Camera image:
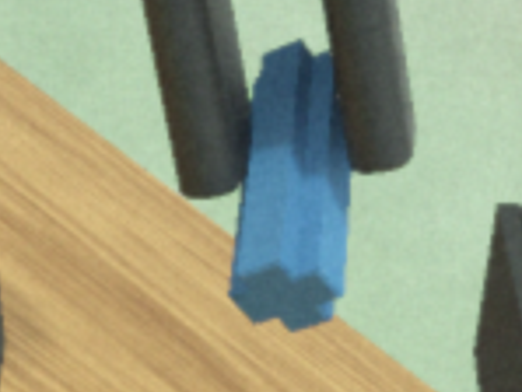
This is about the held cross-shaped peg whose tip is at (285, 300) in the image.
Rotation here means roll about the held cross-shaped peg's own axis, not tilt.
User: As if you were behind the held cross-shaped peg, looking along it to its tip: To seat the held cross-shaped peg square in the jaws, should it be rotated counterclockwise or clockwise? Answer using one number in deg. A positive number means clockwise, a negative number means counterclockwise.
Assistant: -19
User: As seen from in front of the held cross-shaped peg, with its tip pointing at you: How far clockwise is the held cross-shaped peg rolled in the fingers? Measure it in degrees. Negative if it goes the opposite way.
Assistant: -19
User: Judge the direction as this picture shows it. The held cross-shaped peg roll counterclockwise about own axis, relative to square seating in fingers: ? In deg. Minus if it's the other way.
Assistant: +19
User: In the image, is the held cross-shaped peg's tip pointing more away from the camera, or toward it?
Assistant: Toward
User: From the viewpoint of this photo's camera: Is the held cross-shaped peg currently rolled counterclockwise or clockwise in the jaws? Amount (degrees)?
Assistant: Counterclockwise, 19°
